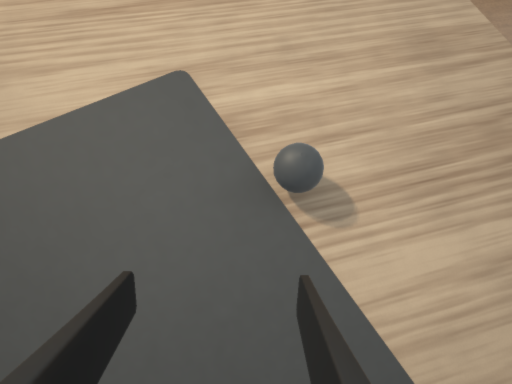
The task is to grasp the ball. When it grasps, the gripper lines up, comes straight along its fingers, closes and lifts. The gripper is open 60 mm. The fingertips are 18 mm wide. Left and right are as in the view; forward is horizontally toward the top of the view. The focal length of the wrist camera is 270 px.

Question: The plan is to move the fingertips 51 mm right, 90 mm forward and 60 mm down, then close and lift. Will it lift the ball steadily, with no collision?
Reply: Yes
